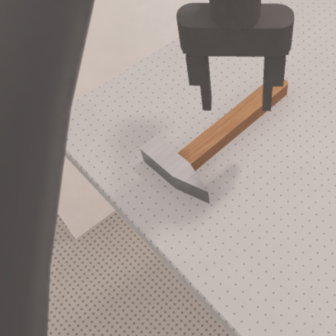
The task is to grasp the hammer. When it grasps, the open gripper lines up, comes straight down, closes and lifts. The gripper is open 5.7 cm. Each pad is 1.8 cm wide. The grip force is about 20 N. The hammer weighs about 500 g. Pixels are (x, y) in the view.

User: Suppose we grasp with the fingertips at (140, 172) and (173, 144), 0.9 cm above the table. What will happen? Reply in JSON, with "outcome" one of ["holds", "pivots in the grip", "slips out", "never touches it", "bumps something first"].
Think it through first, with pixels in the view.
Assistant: Way in: clear.
The fingers overlap it by 1.8 cm from their tips.
Width at the pads: 2.6 cm
Once gripped, the pads press on it head-on.
Weight: about 500 g
Center of mass: (179, 162), 3.0 cm horizontally from the middle of where it's gripped
The pads can hold that.
Answer: {"outcome": "holds"}
